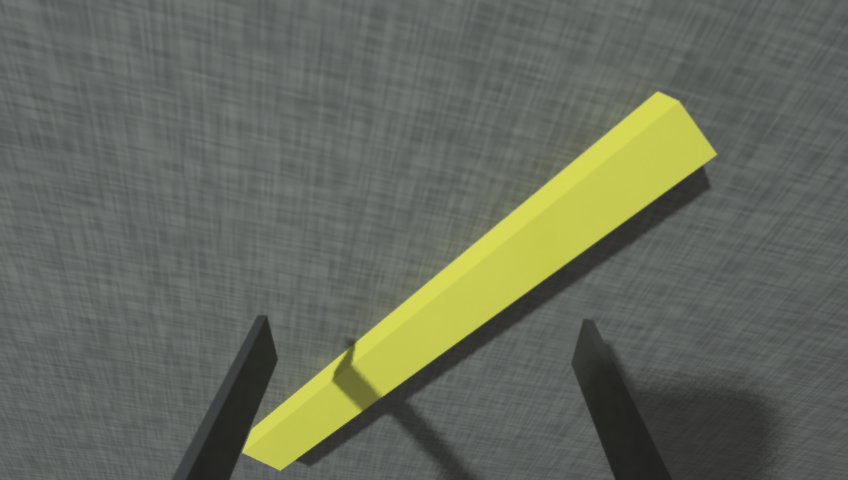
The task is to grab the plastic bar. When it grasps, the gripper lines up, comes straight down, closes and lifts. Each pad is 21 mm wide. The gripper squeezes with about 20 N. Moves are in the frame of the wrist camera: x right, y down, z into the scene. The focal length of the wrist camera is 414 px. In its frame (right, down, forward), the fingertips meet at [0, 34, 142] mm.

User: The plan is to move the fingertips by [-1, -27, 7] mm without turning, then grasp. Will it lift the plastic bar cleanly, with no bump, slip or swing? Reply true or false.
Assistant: false

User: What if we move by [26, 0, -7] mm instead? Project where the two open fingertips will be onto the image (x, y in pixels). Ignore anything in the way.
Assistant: [344, 341] and [662, 345]

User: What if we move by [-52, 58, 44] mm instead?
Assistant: [193, 441] and [423, 445]

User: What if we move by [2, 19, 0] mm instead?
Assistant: [279, 391] and [582, 395]

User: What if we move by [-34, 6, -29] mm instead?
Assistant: [111, 382] and [491, 387]

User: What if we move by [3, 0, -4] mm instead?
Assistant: [277, 339] and [588, 343]
